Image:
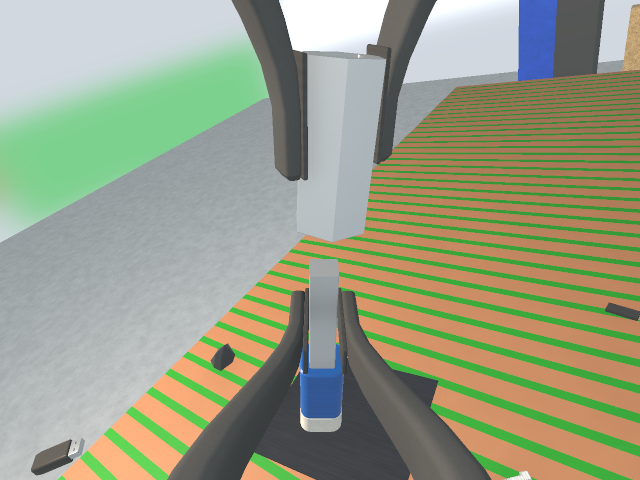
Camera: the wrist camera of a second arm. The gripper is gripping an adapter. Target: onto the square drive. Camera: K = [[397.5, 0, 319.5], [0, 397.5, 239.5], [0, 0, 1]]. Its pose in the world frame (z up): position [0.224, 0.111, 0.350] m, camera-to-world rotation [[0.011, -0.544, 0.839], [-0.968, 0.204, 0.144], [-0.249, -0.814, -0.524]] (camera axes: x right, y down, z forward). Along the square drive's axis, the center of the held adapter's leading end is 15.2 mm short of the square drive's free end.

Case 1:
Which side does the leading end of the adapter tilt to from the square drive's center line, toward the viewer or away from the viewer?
Toward
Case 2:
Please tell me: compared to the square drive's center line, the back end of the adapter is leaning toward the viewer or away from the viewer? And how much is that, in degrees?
Away, 3°
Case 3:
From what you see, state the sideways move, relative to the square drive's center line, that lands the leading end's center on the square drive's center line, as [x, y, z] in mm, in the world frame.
[-1.2, 1.3, 0.4]
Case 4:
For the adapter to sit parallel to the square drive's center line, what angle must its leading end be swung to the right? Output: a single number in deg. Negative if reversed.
3
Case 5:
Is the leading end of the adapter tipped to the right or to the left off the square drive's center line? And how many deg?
Left, 3°
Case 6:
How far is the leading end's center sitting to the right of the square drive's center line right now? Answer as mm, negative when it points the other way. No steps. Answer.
1.3
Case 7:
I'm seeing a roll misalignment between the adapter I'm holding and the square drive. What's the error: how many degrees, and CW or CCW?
3° CCW
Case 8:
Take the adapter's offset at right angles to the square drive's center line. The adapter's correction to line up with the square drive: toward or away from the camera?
Toward
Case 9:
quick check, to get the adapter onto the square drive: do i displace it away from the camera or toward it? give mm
toward the camera, 1.3 mm
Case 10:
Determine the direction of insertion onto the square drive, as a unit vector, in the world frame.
[-0.02, 0.26, -0.97]
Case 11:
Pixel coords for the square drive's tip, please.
(323, 267)
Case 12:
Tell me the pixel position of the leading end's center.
(328, 224)
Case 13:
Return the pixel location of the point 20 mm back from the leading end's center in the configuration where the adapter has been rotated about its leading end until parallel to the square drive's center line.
(330, 162)
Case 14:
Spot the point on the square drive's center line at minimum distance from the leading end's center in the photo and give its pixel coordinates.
(324, 226)
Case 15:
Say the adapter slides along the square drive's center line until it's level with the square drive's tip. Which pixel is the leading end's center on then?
(327, 265)
